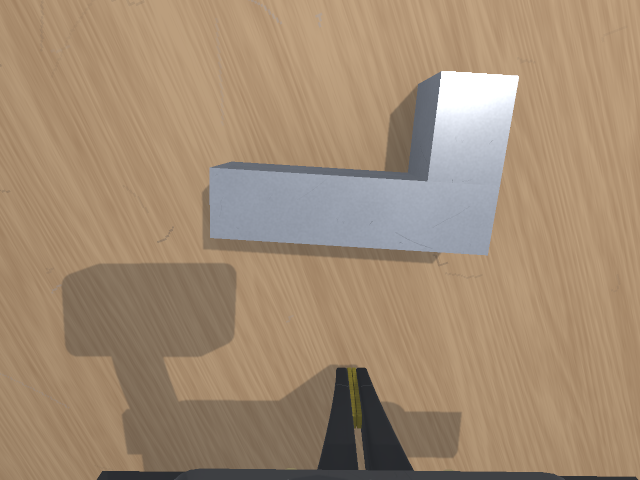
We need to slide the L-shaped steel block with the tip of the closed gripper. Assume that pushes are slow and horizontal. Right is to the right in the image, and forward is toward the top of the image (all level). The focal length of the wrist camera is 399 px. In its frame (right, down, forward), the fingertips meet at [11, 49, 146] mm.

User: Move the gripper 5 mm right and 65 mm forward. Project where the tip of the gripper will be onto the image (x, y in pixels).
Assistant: [372, 197]

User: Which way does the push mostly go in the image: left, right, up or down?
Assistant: up

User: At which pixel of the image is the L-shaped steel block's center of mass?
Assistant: [376, 186]

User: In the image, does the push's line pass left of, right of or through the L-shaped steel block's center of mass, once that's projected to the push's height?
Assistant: Through it

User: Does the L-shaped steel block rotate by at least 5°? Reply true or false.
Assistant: false
